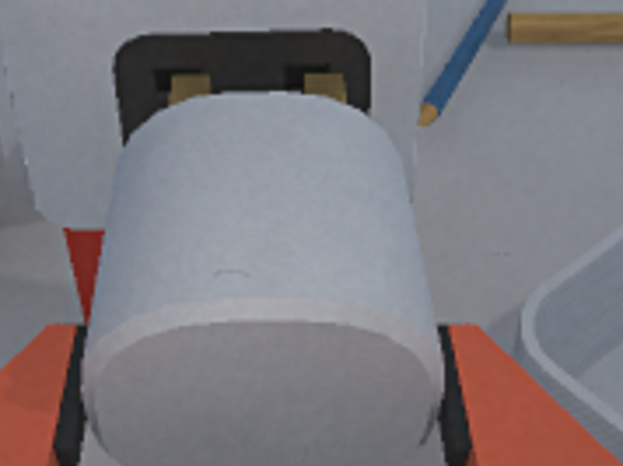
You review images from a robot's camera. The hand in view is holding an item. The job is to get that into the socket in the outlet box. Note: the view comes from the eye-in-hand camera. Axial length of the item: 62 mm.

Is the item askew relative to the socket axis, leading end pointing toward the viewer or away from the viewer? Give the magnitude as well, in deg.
Toward, 1°
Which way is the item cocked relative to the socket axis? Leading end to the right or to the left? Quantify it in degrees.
Left, 1°
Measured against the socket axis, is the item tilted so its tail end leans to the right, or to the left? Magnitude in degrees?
Right, 1°
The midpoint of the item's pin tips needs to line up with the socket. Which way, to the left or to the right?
Left
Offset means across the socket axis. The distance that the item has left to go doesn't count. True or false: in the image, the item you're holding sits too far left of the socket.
False
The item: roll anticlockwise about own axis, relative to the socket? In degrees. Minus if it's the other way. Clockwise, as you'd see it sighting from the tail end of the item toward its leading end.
-2
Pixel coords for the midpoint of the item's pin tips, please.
(257, 127)
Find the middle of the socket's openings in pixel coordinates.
(244, 125)
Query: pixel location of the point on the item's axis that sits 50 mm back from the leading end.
(262, 353)
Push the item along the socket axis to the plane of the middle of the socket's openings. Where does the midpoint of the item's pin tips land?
(257, 121)
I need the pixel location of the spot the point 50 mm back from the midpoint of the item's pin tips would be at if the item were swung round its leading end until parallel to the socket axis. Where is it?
(258, 351)
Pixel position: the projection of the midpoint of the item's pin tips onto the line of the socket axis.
(244, 131)
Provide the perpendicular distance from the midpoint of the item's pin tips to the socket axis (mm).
2.5 mm
